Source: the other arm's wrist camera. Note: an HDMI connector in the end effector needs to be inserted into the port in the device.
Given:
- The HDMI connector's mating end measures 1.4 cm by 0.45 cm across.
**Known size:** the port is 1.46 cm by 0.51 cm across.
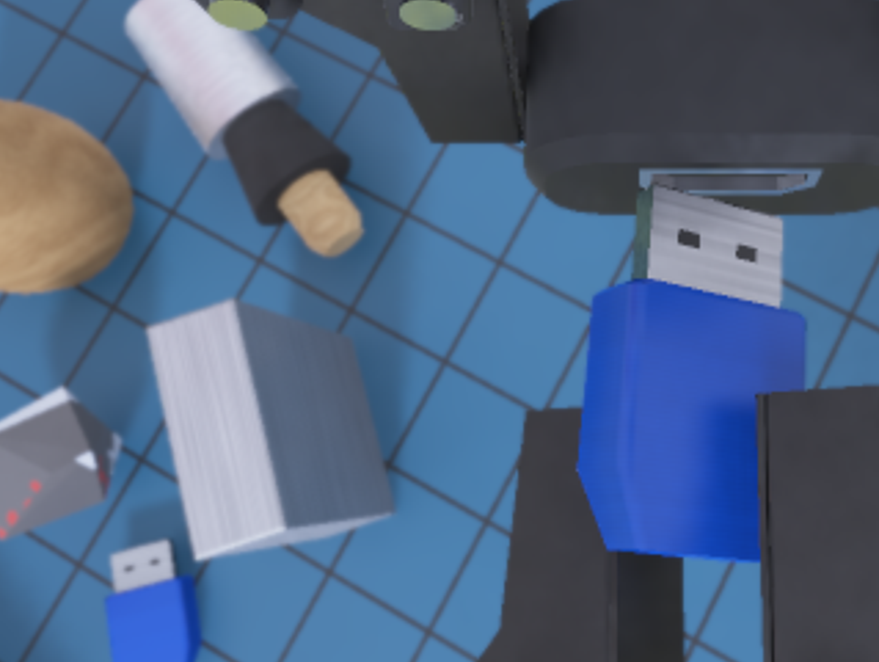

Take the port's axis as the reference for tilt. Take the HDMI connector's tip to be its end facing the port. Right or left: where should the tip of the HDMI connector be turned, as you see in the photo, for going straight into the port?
left

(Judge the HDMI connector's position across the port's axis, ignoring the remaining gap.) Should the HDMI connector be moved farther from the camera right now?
Yes

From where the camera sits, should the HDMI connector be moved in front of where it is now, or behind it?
behind

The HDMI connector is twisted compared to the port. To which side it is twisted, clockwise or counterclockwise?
Clockwise

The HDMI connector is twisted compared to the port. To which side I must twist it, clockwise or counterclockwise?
Counterclockwise

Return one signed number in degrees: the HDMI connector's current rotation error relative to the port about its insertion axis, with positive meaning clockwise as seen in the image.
31

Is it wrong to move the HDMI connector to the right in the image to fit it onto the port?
No
